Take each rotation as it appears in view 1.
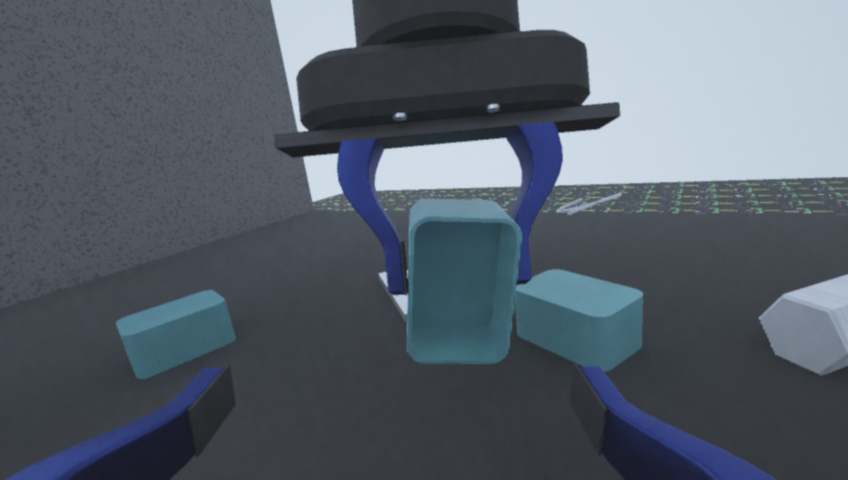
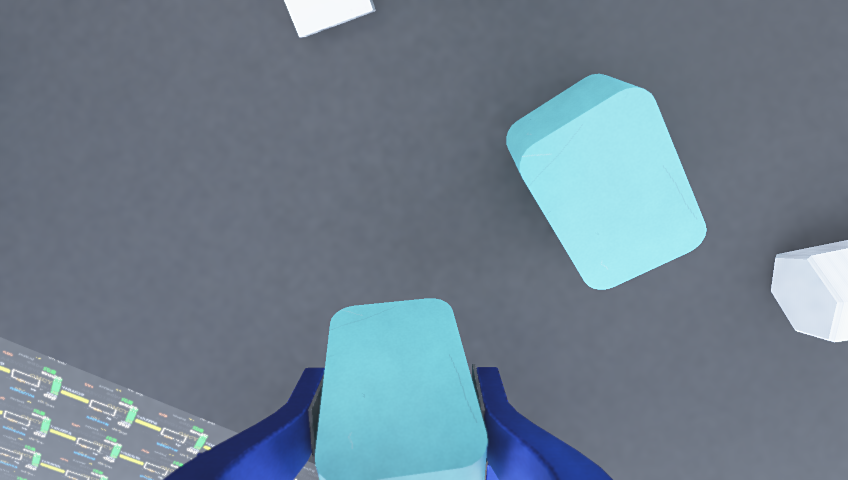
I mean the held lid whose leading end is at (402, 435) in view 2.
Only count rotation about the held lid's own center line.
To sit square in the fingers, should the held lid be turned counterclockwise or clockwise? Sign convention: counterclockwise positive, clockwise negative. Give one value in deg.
7

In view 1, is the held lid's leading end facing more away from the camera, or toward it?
toward
